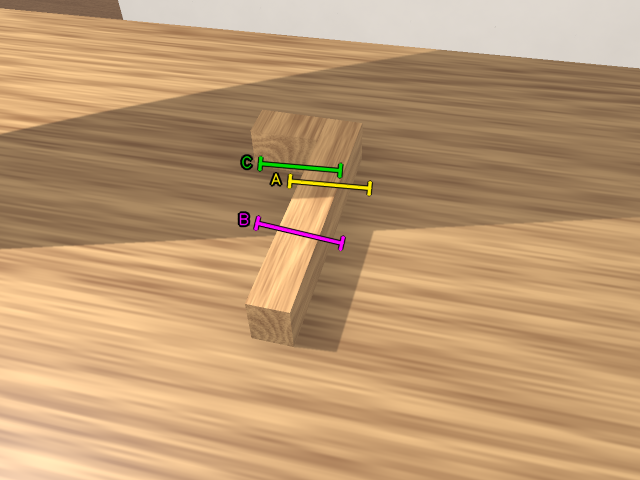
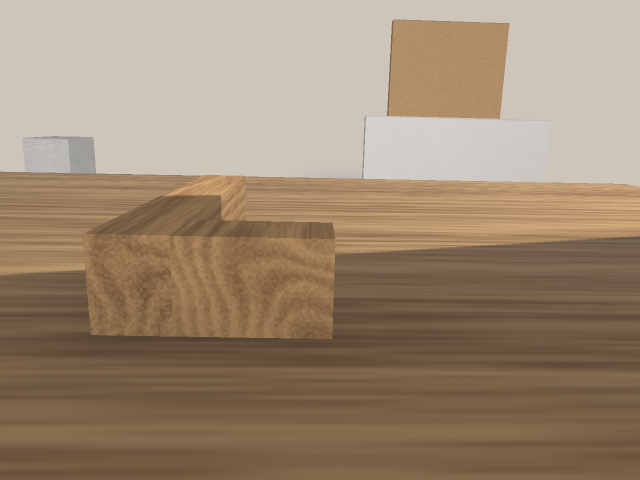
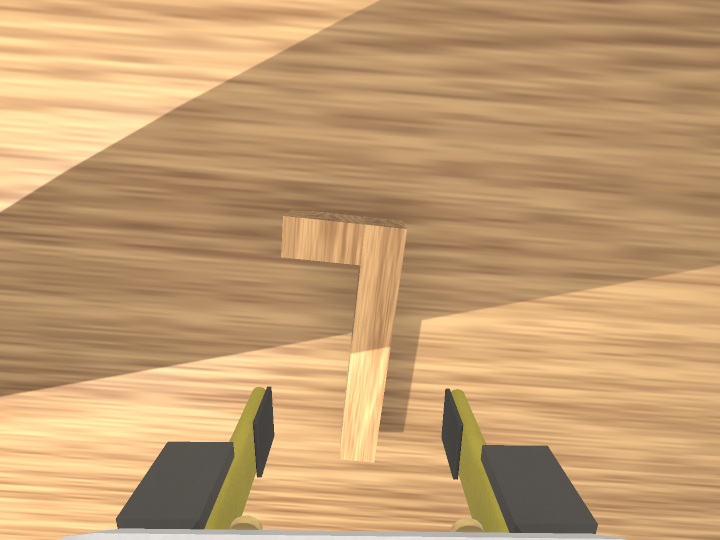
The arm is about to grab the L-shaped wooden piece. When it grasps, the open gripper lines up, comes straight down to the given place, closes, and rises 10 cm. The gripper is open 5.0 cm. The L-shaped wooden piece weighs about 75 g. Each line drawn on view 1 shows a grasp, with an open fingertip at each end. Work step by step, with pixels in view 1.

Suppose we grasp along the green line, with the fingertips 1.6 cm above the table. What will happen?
Open fingertips: [260, 163] and [340, 170]
Way in: a finger hits the L-shaped wooden piece at [342, 146].
Answer: A finger hits the L-shaped wooden piece on the way in.
